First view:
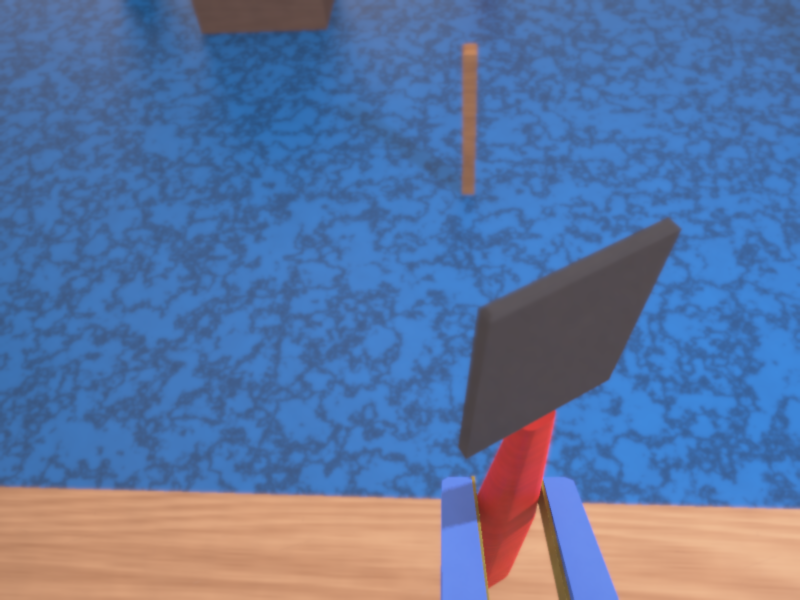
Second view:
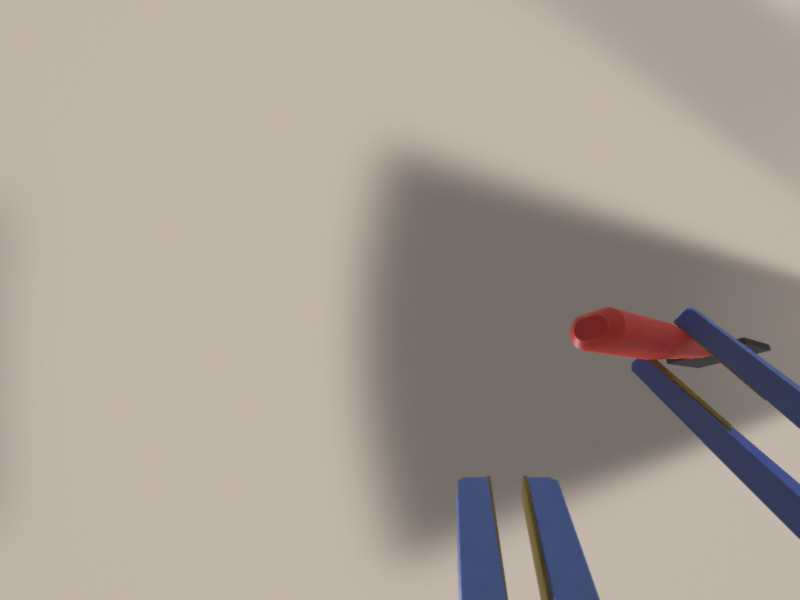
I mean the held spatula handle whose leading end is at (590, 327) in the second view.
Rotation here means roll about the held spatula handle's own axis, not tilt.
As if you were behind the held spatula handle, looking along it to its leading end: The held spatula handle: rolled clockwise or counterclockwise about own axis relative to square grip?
Counterclockwise
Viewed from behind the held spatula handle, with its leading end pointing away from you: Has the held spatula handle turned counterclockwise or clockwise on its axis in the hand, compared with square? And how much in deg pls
29.6° counterclockwise
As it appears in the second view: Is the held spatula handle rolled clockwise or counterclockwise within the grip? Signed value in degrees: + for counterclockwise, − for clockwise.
-29.6
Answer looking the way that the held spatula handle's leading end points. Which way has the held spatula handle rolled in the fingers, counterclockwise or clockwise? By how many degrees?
29.6° counterclockwise
